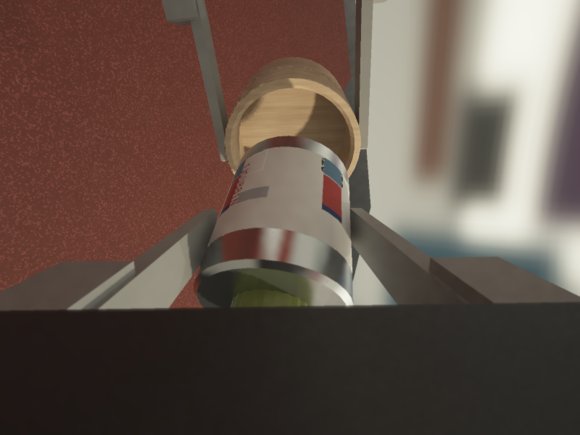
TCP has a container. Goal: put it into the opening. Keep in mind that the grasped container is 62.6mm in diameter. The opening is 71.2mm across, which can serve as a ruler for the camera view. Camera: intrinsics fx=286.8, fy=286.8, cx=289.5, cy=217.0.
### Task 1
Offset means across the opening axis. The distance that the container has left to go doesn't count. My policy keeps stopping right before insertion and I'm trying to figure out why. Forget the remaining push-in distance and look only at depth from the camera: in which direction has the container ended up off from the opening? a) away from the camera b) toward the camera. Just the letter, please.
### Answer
a
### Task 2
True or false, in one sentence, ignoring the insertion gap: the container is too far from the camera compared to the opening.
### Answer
True, it is too far from the camera.
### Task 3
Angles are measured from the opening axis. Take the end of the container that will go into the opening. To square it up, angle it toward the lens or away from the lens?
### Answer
Away from the lens
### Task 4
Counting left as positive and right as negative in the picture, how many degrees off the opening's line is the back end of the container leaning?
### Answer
6°
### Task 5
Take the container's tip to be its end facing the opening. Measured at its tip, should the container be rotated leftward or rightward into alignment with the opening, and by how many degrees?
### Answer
Leftward, 6°
